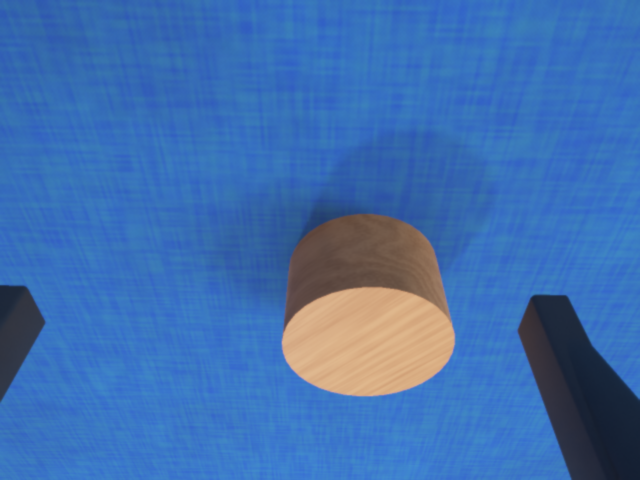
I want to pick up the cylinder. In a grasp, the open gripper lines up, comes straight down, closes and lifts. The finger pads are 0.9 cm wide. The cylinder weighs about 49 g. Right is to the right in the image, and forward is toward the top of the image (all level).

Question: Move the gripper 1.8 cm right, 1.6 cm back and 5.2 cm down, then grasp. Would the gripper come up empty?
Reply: Yes.
